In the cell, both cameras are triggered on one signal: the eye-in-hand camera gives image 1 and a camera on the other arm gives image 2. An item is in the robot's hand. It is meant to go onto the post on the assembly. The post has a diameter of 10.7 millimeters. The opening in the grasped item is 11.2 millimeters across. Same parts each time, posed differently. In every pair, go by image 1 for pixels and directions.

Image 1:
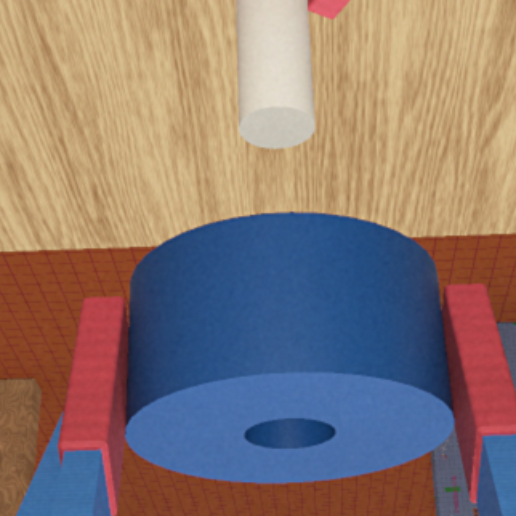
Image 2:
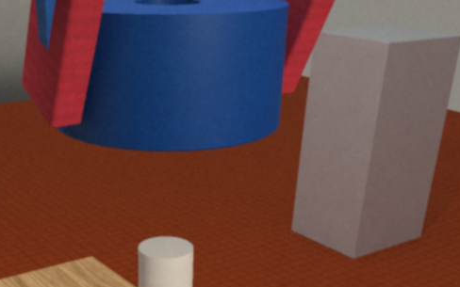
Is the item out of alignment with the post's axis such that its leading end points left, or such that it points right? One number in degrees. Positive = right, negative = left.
0
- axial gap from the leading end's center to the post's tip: 24.6 mm

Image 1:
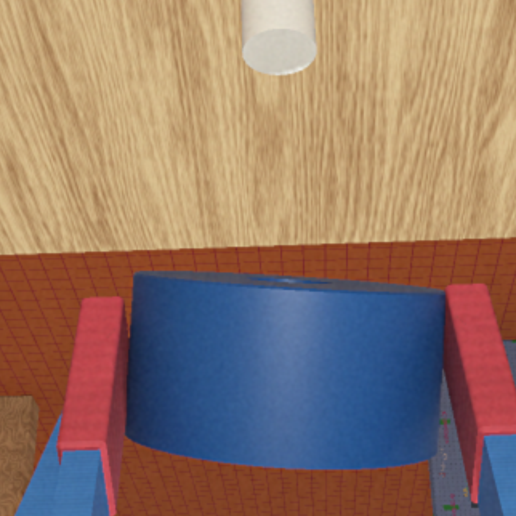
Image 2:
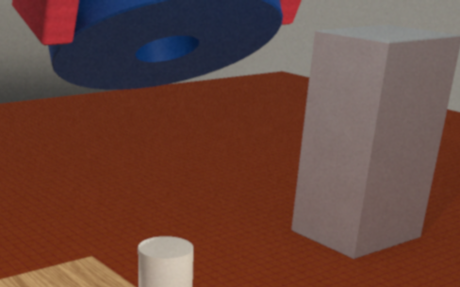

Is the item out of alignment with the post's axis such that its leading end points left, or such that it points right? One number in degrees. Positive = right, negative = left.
6
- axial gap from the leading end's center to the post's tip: 37.0 mm
